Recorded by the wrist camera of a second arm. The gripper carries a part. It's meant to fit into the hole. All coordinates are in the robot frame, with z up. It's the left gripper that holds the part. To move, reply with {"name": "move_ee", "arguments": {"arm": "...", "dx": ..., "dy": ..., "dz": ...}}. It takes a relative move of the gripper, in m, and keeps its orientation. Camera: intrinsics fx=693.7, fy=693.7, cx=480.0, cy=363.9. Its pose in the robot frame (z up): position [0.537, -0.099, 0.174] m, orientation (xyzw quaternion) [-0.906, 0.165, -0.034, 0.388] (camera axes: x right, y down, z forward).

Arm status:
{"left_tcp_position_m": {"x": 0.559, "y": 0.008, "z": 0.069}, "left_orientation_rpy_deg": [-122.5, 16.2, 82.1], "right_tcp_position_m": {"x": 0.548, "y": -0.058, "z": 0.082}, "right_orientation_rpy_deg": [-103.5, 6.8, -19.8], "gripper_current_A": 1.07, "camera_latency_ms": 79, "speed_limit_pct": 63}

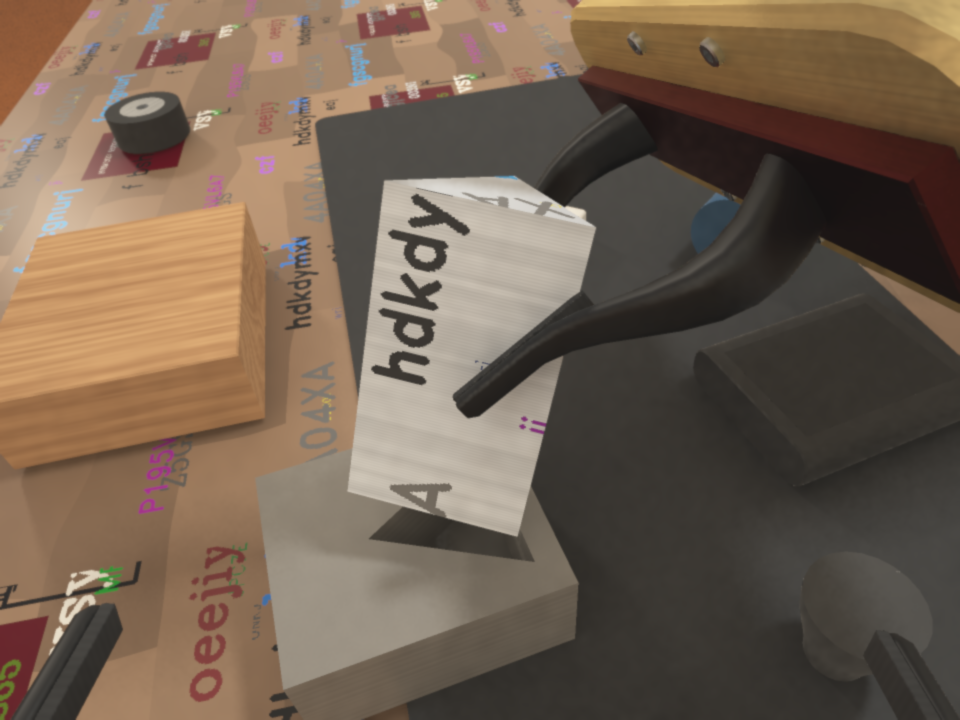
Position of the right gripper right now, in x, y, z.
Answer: {"x": 0.548, "y": -0.058, "z": 0.082}
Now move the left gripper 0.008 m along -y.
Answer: {"name": "move_ee", "arguments": {"arm": "left", "dx": 0.000, "dy": -0.008, "dz": 0.000}}
